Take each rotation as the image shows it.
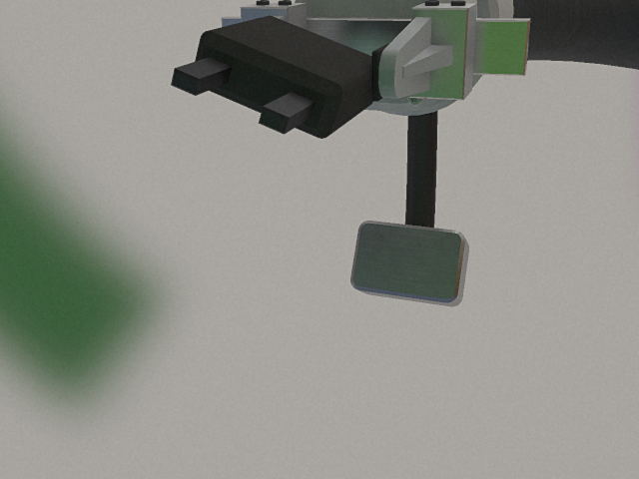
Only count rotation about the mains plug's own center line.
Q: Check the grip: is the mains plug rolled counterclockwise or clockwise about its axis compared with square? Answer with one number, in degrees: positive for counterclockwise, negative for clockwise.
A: -19
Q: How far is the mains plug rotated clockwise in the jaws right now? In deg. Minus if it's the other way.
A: 19
